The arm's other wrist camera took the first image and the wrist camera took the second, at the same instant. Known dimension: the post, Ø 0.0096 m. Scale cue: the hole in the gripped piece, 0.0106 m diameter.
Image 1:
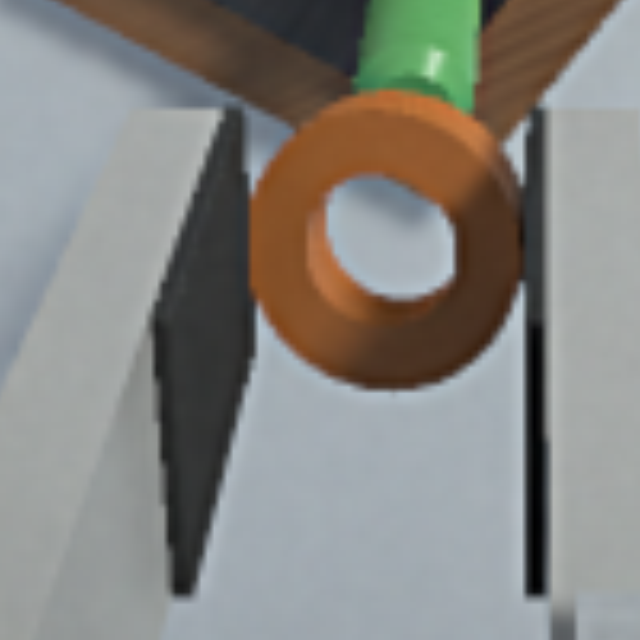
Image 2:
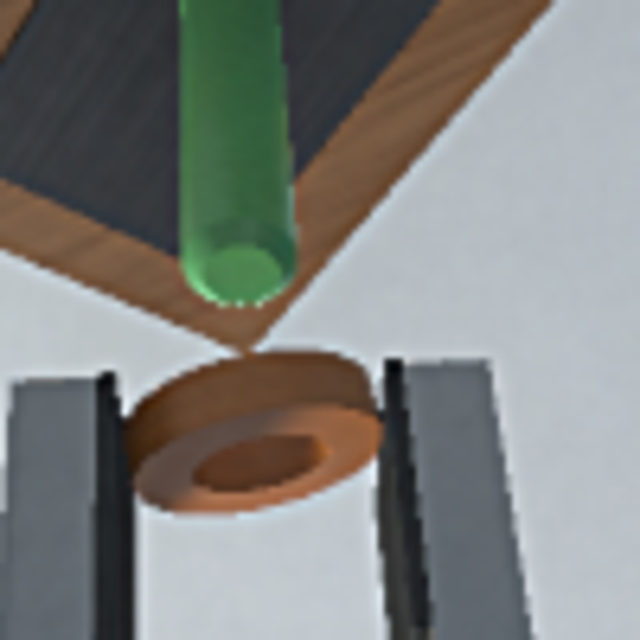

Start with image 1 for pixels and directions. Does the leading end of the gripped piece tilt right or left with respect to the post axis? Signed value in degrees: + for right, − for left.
12
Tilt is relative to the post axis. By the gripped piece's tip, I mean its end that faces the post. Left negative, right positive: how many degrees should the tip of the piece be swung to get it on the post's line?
-12°
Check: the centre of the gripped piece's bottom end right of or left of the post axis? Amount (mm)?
0 mm
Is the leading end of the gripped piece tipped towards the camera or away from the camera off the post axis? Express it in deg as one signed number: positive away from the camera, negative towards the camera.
18
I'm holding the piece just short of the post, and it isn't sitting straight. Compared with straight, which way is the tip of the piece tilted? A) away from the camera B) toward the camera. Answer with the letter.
A
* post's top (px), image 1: [412, 108]
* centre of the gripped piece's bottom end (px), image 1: [397, 224]
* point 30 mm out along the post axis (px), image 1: [377, 406]
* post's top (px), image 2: [241, 275]
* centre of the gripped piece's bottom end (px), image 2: [247, 407]
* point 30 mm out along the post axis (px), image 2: [253, 561]
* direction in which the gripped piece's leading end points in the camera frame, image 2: [-0.21, -0.90, 0.38]
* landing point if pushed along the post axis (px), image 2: [241, 282]
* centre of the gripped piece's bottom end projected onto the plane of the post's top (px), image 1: [412, 100]
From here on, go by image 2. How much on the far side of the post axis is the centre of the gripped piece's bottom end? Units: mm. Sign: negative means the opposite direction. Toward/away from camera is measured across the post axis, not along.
1
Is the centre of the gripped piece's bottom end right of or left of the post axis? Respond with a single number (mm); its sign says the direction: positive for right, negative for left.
0
